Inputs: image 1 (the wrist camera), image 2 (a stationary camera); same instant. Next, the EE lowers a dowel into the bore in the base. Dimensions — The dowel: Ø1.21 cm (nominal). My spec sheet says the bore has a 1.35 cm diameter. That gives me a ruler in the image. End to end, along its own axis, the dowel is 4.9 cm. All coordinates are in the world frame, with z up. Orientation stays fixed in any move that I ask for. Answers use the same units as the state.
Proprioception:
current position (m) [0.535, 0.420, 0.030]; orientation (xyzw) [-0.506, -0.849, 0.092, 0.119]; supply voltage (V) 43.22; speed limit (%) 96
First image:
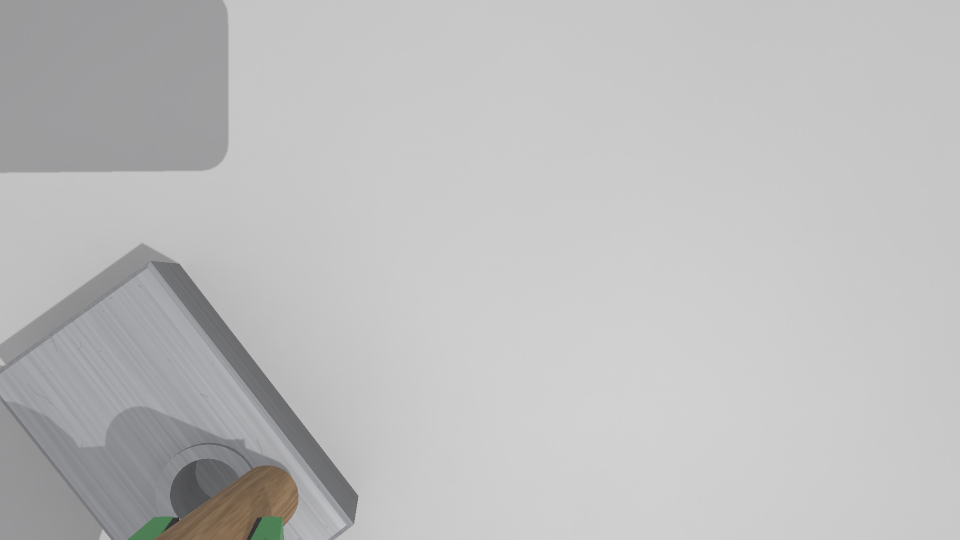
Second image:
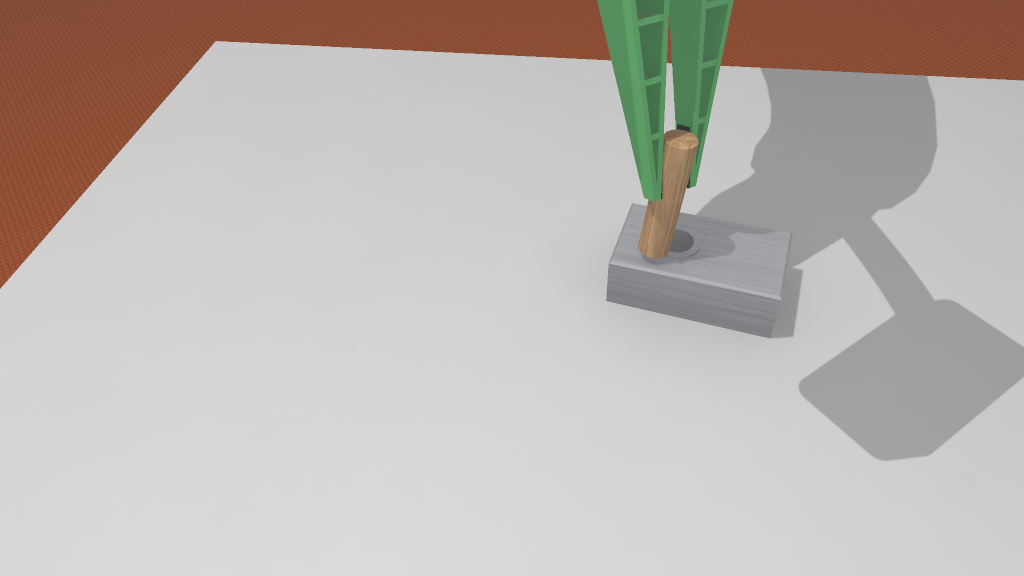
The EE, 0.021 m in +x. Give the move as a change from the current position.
[0.021, 0.000, 0.000]
